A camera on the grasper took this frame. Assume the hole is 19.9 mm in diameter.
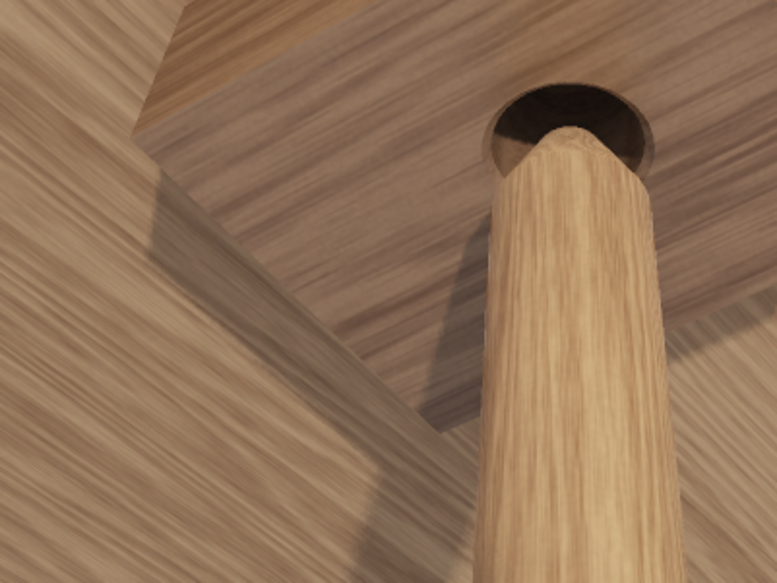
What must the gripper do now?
It's lined up and straight, so slide it straight in.
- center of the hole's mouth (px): (568, 151)
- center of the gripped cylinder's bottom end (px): (569, 152)
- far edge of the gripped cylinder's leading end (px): (570, 176)
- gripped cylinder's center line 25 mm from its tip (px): (573, 293)
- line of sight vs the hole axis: 39.4°
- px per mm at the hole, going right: 7.8

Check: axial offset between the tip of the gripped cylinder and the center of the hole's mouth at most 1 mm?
yes
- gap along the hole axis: 0.1 mm
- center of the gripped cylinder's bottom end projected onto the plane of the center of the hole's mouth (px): (569, 151)
